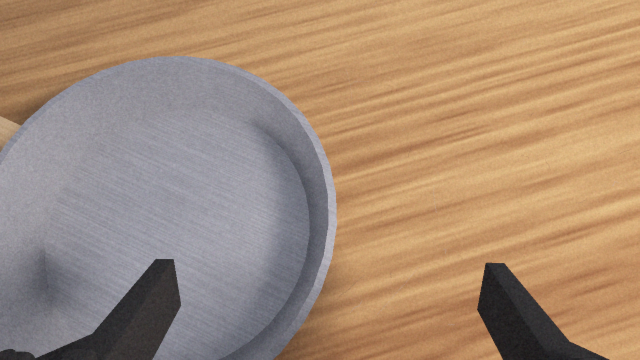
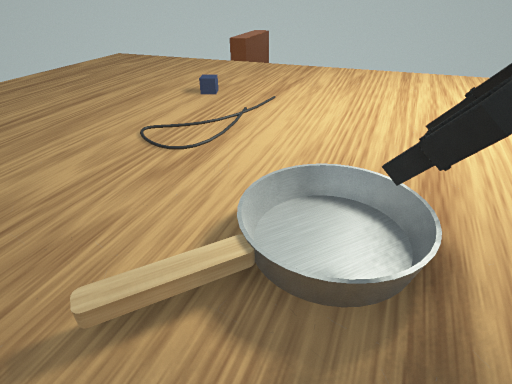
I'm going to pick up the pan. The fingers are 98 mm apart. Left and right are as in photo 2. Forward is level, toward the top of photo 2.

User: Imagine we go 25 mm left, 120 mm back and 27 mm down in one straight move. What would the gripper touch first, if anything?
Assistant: Nothing
